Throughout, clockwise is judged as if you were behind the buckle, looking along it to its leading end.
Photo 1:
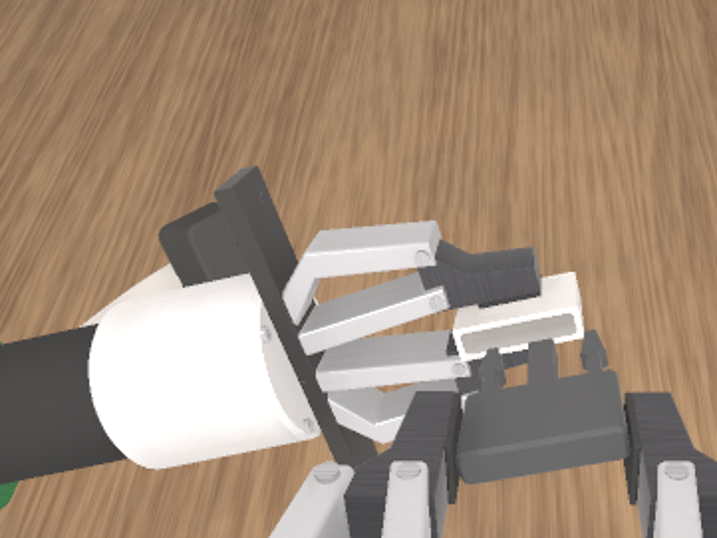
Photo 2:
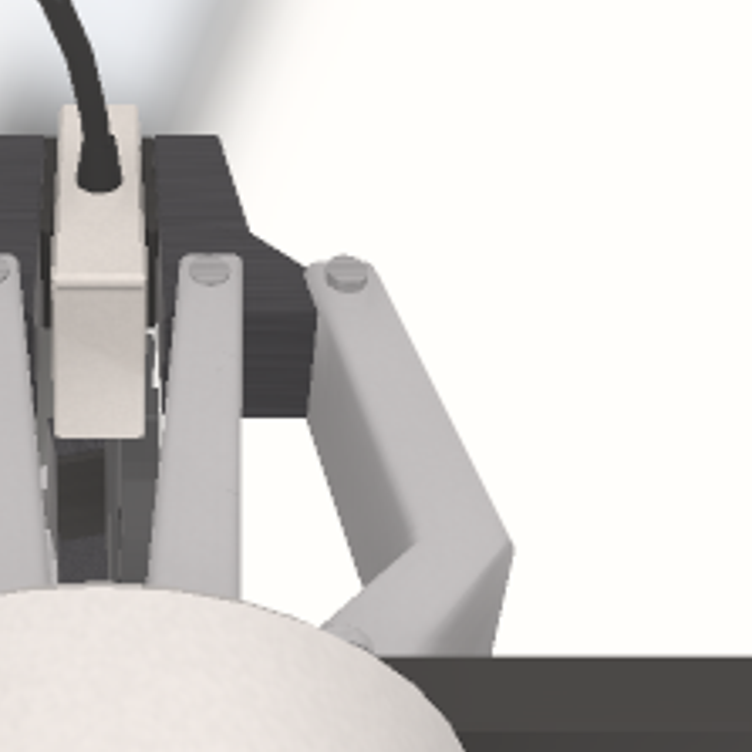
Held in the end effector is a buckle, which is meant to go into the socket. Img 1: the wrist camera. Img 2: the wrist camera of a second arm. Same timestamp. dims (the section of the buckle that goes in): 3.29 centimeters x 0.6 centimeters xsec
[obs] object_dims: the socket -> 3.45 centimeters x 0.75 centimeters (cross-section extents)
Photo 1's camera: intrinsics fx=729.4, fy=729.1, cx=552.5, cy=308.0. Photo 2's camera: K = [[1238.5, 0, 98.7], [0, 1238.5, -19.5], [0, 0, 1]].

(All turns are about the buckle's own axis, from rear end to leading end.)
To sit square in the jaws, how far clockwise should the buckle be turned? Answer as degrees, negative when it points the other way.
+12
